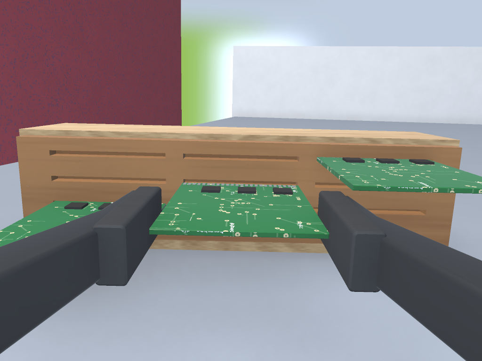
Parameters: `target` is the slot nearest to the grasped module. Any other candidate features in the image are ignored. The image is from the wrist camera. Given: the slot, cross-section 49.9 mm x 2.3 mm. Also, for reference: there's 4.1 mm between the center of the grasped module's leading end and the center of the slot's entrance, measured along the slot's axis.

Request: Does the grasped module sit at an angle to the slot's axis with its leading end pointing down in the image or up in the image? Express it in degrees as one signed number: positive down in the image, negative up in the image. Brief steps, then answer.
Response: Leading end at (240, 185)
50 mm back along its center line: (239, 221)
If it were straight, that would be at (239, 221)
The difference has a component of 0.0 px down in the image
At about 3.17 px/mm, that's 0.0 / 3.17 = 0.0 mm
Its back end leans asin(0.0 / 50) = 0° that way
Answer: 0

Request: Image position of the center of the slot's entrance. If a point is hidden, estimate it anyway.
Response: (240, 183)

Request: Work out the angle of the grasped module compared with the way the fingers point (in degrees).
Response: 0

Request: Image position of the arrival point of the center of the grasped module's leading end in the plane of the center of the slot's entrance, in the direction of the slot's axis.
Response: (240, 183)
